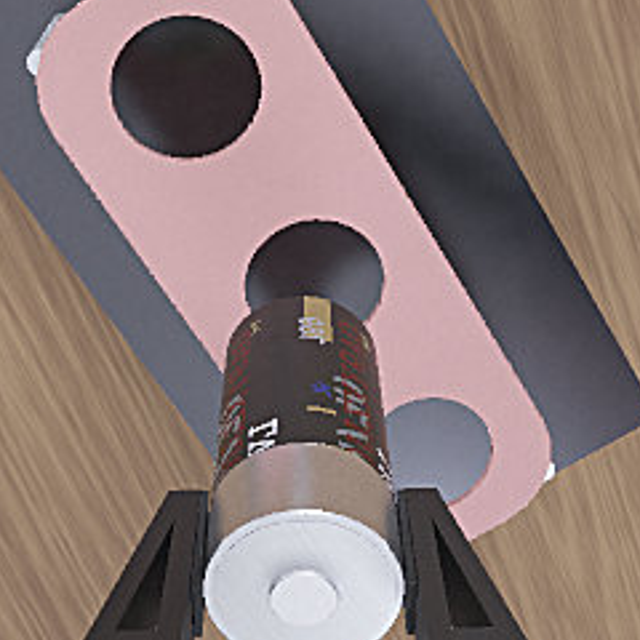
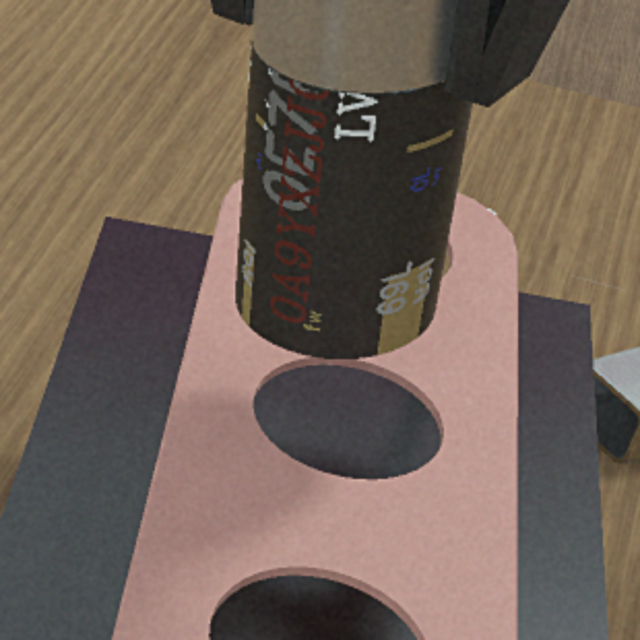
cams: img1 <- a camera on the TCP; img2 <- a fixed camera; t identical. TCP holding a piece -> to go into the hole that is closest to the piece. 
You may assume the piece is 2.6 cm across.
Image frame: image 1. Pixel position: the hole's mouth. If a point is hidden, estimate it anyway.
(315, 284)

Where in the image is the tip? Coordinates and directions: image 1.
(301, 360)

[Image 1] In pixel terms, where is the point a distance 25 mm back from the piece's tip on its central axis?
(302, 459)

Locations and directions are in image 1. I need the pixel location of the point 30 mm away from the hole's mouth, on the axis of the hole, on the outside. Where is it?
(334, 368)

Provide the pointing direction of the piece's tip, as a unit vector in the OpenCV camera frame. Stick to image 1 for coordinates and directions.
[0.00, -0.37, 0.93]

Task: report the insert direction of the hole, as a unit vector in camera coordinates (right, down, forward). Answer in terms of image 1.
[-0.09, -0.29, 0.95]

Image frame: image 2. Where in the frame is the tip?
(334, 300)

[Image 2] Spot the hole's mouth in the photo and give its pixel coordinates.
(347, 415)

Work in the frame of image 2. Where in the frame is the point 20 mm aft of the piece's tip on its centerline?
(350, 167)

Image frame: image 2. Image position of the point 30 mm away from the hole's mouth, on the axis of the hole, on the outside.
(401, 235)

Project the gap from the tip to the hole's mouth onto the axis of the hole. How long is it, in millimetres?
19.5 mm

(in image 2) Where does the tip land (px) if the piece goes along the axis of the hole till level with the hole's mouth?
(303, 413)

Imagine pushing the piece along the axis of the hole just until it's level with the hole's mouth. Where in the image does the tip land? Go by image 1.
(291, 307)

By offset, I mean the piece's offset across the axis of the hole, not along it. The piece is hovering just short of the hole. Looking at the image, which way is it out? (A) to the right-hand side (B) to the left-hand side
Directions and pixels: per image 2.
B

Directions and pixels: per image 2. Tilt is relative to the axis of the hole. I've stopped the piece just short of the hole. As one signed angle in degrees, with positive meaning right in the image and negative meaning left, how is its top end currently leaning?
-7°

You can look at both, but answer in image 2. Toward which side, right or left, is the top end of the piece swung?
left

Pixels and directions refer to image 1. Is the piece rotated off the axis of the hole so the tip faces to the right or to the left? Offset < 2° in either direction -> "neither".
right

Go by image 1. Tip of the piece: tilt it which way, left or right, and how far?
6° to the left

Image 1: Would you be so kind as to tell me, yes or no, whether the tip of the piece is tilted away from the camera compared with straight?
No

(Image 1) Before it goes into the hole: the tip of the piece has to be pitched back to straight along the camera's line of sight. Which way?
Away from the lens
